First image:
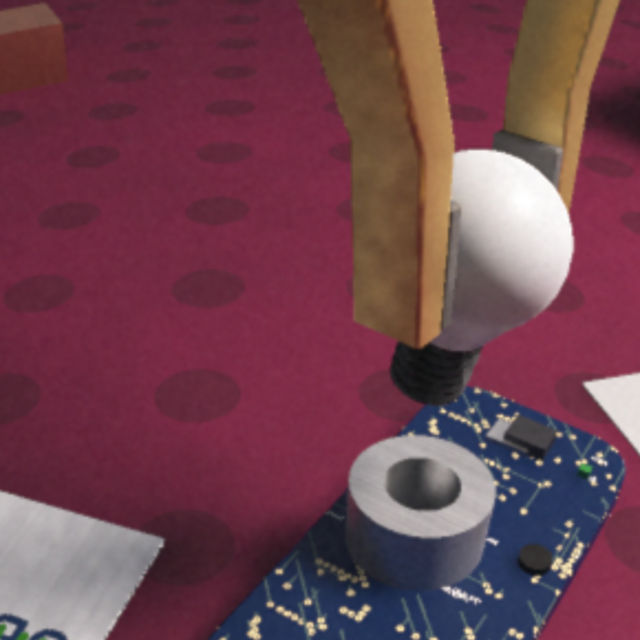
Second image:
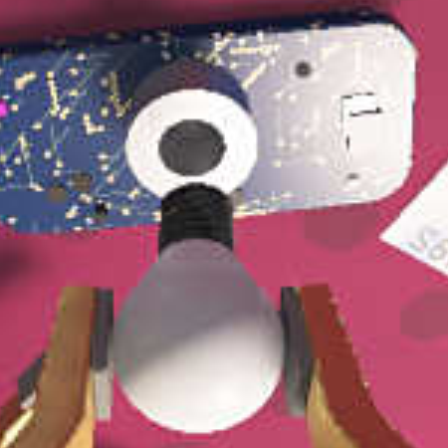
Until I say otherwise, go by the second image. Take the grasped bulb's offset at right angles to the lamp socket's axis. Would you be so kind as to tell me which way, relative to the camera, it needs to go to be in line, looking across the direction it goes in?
Away from the camera
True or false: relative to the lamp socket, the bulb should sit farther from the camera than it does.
True
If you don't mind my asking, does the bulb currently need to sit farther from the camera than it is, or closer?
farther
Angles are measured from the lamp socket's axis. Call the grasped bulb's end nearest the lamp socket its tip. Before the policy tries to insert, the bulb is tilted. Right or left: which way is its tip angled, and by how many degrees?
Right, 3 degrees
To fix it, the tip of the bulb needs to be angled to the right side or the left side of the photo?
It needs to be angled to the left side.
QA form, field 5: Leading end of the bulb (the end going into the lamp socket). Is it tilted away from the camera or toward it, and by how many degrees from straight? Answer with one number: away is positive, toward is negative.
-13°
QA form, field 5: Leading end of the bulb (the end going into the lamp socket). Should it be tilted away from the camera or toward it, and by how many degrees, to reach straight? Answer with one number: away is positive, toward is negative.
13°
